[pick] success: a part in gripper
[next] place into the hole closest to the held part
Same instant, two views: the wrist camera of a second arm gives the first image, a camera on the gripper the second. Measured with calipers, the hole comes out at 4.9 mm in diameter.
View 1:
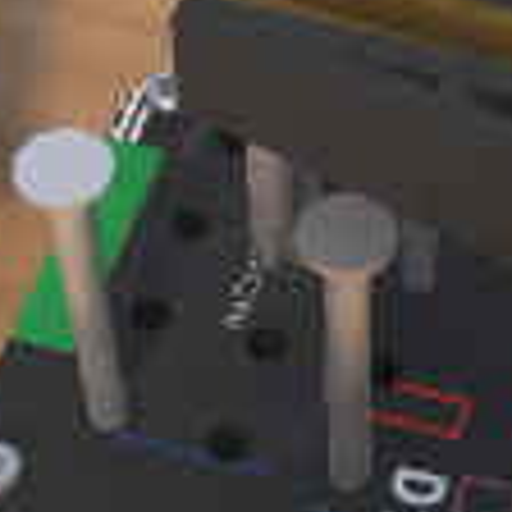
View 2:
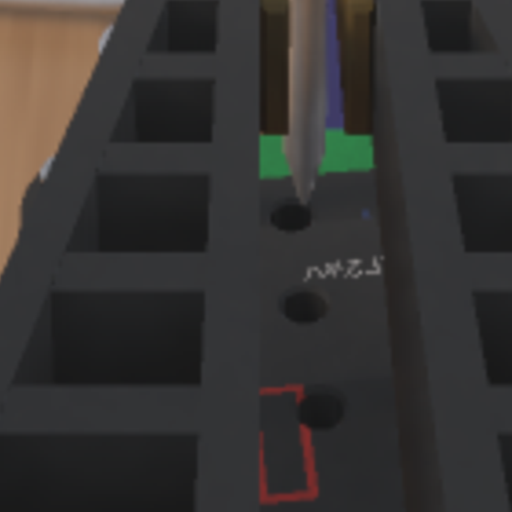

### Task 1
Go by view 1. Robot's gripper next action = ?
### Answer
Move the part 1.1 mm left. Then guide it straight in.
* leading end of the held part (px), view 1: (272, 271)
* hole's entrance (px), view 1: (267, 341)
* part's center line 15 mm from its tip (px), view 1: (268, 182)
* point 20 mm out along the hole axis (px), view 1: (260, 235)
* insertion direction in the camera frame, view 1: [-0.03, 0.58, 0.81]
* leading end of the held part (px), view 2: (304, 203)
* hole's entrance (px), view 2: (304, 303)
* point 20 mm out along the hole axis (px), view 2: (298, 144)
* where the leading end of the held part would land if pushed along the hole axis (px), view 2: (307, 310)
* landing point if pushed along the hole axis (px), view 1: (276, 341)
